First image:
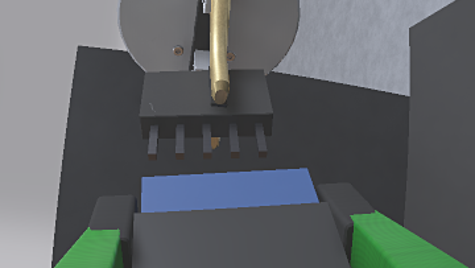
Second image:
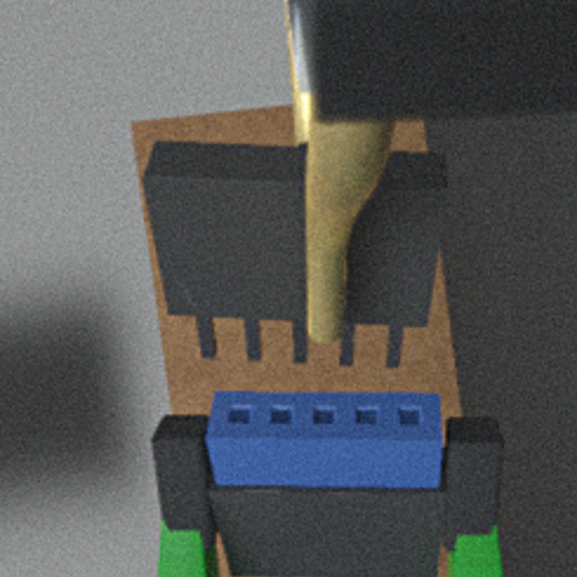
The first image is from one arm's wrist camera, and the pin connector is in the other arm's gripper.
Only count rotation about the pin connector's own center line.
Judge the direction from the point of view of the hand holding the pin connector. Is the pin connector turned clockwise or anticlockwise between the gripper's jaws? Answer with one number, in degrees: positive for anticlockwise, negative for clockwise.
-9

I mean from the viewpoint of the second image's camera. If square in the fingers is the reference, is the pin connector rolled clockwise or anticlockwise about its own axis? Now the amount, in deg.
clockwise, 9°

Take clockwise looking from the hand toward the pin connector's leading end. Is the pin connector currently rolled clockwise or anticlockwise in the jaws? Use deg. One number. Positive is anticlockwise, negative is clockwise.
-9
